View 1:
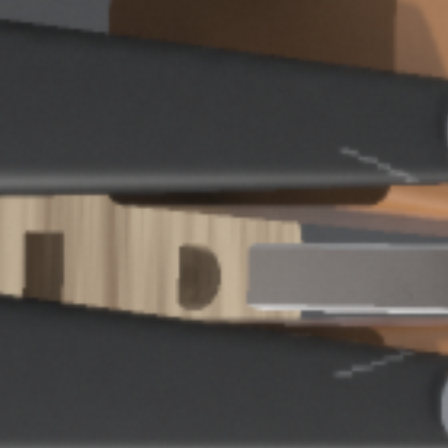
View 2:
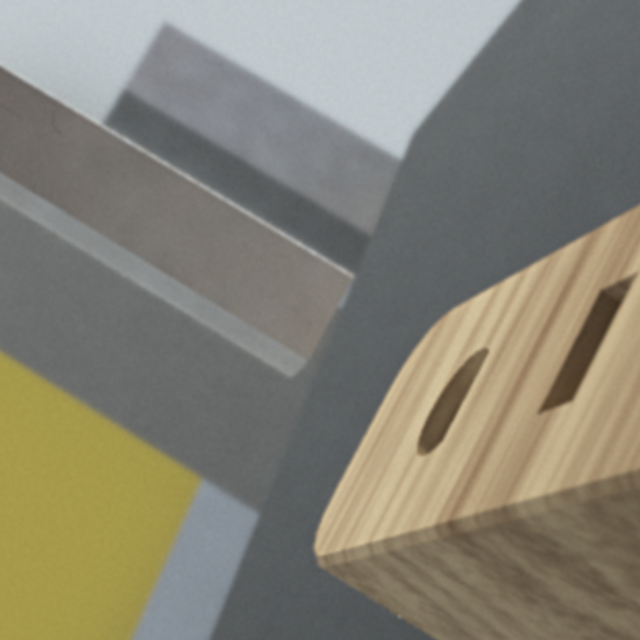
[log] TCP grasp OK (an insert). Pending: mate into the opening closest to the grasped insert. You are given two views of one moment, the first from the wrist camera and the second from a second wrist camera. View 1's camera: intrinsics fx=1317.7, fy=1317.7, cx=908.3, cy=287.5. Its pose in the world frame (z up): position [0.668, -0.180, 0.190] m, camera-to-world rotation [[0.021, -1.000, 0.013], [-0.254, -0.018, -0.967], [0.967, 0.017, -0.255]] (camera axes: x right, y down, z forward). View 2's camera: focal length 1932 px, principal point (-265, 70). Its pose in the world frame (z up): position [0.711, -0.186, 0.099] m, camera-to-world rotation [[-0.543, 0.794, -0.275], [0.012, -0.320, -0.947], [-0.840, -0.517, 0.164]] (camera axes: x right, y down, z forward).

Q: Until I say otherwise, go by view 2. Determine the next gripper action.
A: It's lined up and straight, so guide it straight in.
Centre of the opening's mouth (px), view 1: (194, 276)
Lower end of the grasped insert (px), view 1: (261, 276)
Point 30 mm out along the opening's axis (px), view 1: (418, 280)
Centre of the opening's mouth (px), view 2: (452, 402)
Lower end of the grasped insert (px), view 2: (320, 325)
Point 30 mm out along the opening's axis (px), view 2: (41, 153)
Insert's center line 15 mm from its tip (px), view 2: (116, 201)
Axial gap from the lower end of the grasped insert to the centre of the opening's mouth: 9 mm
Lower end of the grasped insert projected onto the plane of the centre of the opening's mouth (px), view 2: (450, 404)
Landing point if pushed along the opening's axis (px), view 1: (195, 275)
